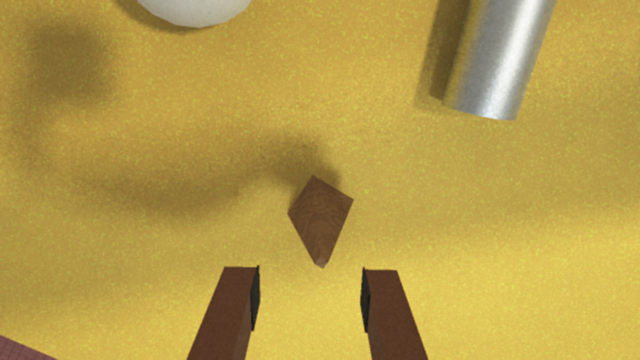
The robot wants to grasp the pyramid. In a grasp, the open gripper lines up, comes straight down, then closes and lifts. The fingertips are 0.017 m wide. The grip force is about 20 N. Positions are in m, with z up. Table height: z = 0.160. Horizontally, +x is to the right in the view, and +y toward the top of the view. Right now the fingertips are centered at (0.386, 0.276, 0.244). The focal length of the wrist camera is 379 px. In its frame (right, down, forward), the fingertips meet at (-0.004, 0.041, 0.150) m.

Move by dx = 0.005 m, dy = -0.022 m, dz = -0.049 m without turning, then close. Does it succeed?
No
